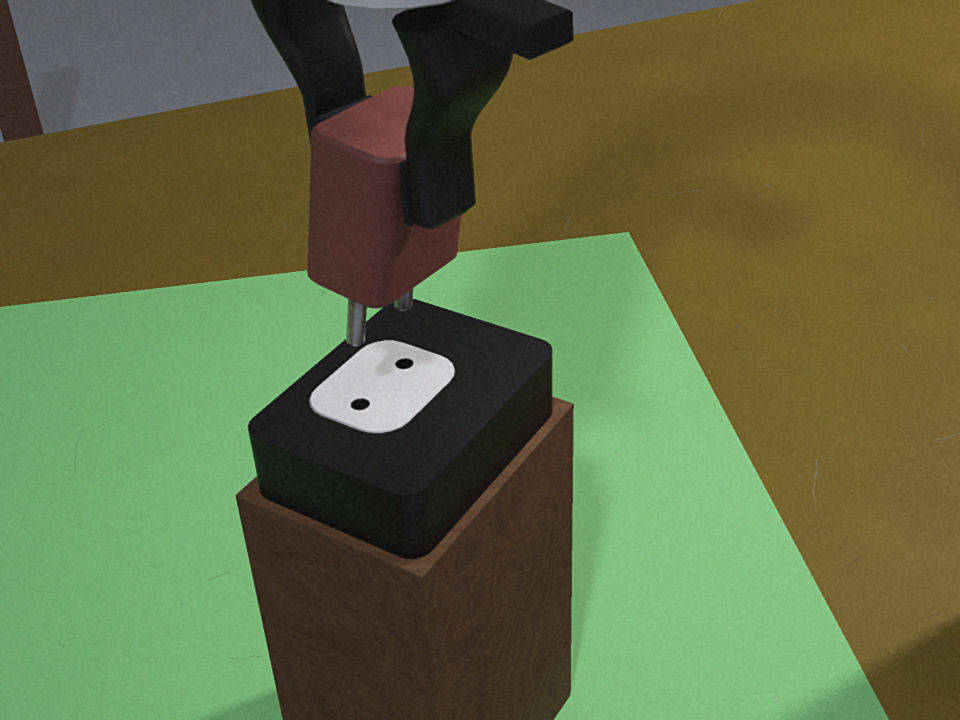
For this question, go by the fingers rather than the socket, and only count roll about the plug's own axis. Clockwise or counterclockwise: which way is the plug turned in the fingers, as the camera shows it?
counterclockwise
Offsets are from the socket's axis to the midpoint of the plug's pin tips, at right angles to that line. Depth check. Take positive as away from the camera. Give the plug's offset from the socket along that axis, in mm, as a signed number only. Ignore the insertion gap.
-5
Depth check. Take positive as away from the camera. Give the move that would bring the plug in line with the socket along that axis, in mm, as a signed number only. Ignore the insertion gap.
+5
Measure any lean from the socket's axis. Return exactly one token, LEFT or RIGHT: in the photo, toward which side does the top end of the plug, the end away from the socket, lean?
RIGHT
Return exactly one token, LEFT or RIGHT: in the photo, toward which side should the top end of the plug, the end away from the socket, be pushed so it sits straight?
LEFT
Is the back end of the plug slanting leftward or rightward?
It slants rightward.
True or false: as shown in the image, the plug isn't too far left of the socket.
True
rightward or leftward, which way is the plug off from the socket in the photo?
rightward
